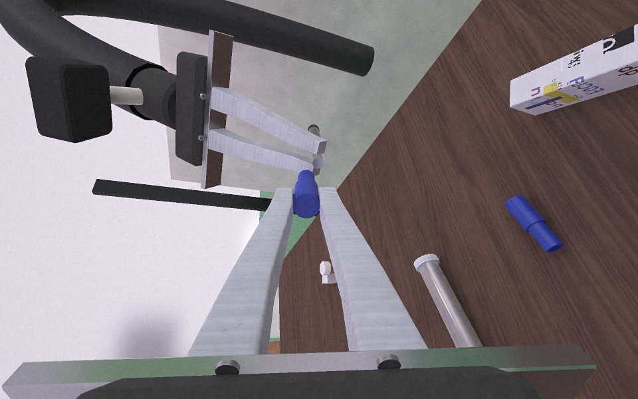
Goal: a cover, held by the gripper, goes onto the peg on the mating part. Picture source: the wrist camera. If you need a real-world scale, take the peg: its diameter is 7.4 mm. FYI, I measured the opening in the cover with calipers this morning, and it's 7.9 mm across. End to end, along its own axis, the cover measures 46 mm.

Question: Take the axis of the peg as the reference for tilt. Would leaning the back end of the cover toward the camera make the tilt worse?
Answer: Yes
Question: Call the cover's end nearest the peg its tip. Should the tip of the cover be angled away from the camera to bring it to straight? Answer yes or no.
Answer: no
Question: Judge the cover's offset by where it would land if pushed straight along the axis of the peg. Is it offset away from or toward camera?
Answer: Away
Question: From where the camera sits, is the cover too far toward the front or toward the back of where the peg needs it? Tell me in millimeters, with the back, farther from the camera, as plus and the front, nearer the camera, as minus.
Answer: +9.5 mm
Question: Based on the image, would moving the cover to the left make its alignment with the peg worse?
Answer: Yes
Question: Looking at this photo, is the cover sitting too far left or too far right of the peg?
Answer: It's sitting too far left.
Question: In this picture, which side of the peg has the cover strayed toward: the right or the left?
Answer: It has strayed toward the left.
